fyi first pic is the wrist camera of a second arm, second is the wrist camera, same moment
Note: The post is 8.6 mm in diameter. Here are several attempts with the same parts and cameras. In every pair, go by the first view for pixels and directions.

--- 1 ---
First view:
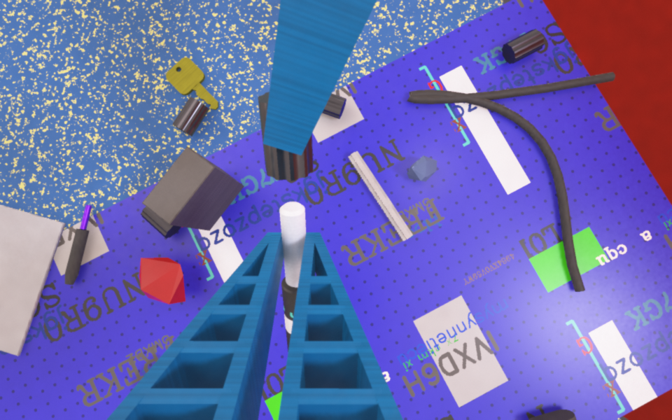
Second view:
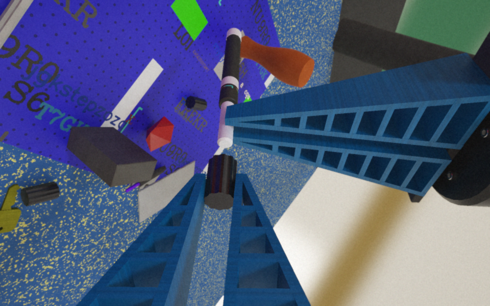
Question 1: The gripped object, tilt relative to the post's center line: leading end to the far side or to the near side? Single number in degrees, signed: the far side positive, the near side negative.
-0.1
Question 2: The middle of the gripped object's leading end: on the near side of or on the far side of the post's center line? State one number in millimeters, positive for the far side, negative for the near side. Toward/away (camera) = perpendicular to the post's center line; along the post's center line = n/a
0
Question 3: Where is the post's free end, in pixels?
[292, 206]
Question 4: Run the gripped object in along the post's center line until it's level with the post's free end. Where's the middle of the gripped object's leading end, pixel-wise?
[292, 206]
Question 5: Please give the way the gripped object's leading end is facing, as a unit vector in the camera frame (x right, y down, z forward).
[0.00, 0.85, 0.53]

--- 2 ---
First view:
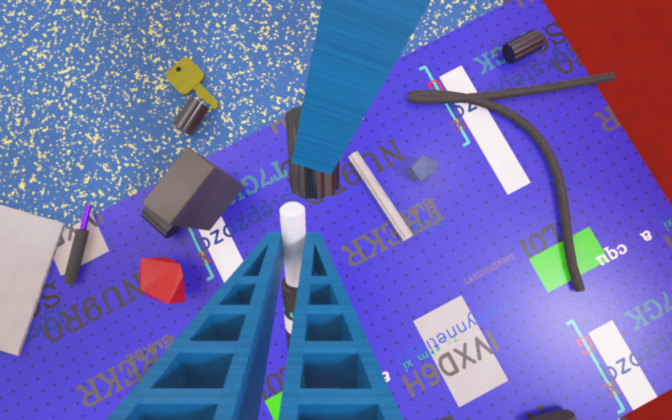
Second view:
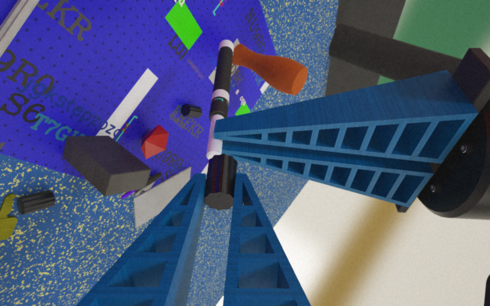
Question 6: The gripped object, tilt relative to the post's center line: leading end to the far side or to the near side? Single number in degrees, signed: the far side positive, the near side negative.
0.0
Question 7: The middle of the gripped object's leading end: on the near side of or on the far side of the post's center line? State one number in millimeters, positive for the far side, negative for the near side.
-8
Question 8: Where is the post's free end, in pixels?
[292, 206]
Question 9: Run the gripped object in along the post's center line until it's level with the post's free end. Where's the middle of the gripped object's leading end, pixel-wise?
[315, 217]
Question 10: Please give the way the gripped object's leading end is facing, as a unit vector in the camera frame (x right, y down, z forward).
[0.00, 0.85, 0.53]

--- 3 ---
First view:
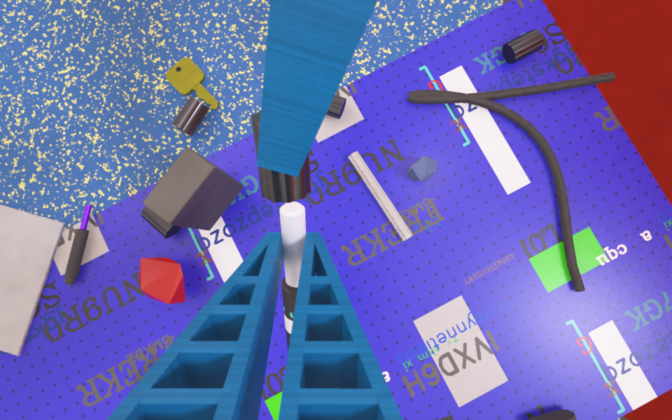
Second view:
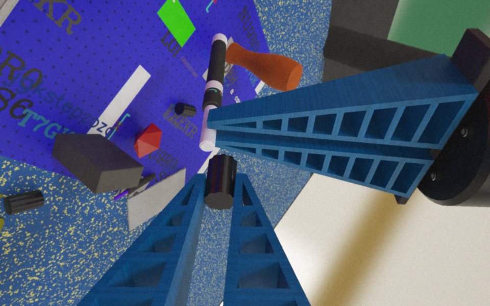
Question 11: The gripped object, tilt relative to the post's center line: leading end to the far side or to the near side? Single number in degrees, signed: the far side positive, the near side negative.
-1.3
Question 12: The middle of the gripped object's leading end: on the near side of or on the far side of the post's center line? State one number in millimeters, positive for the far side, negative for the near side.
-9
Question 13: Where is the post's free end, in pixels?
[292, 206]
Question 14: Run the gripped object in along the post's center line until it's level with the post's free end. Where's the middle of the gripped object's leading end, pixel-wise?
[288, 222]
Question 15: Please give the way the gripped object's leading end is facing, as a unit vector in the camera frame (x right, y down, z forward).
[0.02, 0.86, 0.52]

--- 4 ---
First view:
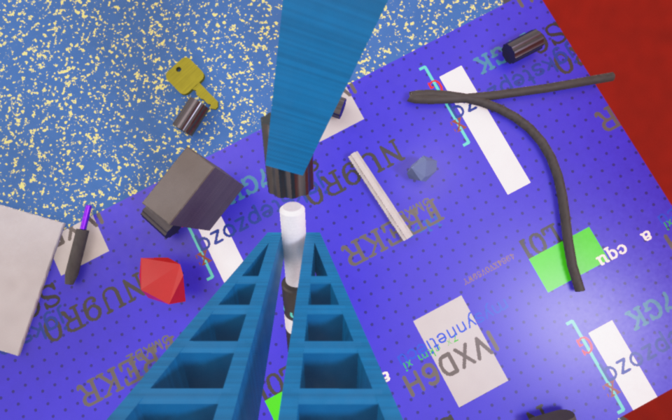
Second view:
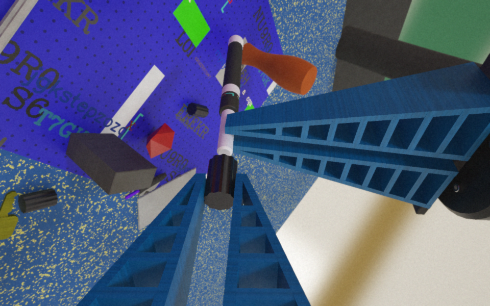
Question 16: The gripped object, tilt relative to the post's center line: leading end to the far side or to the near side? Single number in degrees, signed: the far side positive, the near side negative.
0.0
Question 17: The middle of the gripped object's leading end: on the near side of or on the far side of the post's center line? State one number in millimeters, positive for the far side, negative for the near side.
0
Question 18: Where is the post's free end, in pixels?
[292, 206]
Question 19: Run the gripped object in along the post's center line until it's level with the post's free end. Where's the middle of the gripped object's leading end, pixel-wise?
[292, 206]
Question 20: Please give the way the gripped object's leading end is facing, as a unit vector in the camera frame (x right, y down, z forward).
[0.00, 0.85, 0.53]
